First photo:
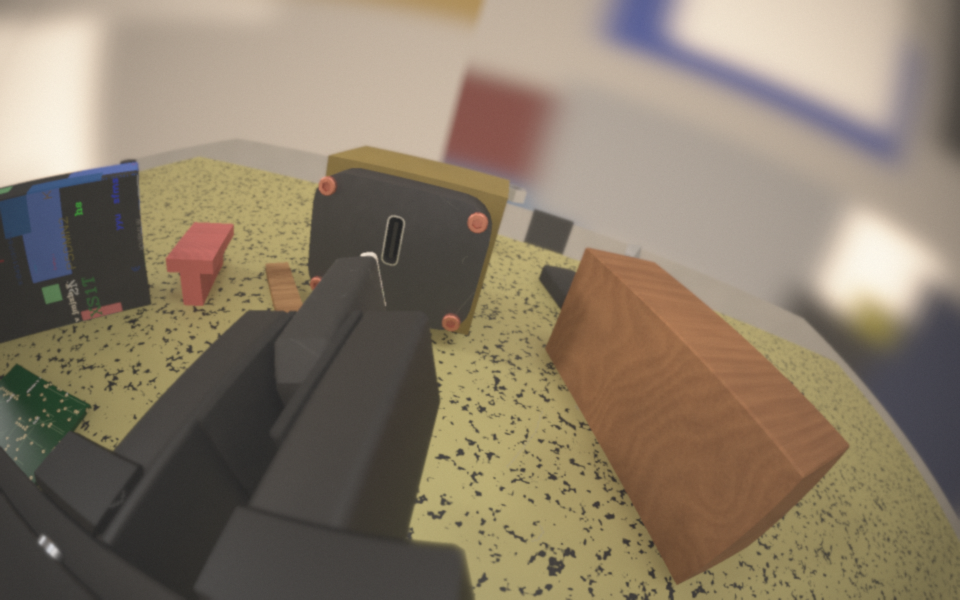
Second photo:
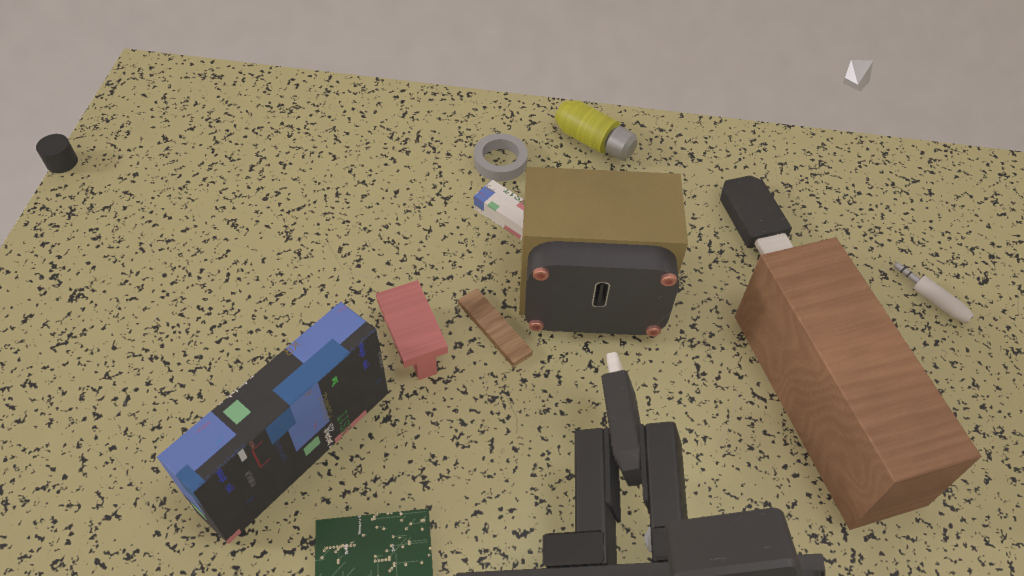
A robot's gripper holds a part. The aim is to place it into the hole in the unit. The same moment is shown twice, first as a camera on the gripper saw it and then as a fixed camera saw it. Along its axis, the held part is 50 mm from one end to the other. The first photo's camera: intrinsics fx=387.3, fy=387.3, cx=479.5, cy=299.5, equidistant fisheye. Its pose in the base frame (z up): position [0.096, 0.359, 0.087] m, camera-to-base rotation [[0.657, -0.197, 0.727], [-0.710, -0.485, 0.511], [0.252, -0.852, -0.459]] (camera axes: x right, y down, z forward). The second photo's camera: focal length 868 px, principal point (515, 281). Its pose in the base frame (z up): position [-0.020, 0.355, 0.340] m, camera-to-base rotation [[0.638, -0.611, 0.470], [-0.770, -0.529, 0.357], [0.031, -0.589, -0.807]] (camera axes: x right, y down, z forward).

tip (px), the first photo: (373, 281)
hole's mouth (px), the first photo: (392, 240)
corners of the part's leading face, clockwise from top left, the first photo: (359, 253), (376, 251), (386, 308), (370, 309)
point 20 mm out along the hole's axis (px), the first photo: (373, 262)
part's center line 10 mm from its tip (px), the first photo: (364, 299)
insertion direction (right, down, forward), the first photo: [0.09, -0.45, 0.89]
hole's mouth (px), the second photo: (600, 294)
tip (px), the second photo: (614, 362)
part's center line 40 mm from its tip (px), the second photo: (630, 453)
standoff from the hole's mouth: 34.1 mm
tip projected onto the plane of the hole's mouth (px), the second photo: (612, 293)
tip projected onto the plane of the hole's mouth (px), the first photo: (406, 240)
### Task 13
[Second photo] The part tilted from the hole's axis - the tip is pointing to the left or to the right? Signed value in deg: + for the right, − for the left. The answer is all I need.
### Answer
-6
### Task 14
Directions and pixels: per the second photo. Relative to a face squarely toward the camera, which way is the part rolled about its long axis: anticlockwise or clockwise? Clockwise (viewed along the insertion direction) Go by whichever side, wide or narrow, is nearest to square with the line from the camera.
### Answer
anticlockwise
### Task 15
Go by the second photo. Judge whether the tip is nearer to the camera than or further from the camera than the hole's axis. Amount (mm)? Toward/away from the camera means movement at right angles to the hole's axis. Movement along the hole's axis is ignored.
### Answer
nearer, 0.8 mm
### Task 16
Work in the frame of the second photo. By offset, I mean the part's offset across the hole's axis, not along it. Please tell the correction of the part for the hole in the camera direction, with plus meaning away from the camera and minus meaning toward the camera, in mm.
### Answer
+0.8 mm
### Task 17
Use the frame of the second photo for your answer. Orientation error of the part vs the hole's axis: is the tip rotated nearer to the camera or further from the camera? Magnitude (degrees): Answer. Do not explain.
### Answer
nearer, 1°
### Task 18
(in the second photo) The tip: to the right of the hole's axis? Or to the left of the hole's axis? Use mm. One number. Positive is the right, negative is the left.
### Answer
4.9
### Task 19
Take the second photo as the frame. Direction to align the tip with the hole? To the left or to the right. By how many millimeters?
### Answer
left, 4.9 mm
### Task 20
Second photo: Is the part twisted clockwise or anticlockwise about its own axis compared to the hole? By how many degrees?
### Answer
anticlockwise, 18°
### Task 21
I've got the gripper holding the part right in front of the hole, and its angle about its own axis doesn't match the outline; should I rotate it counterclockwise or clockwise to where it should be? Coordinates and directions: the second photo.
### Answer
Rotate it 18° clockwise.
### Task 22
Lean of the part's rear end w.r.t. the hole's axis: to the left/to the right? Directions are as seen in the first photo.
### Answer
right
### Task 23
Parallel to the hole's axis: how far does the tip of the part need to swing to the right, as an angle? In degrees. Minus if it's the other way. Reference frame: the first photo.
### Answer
6
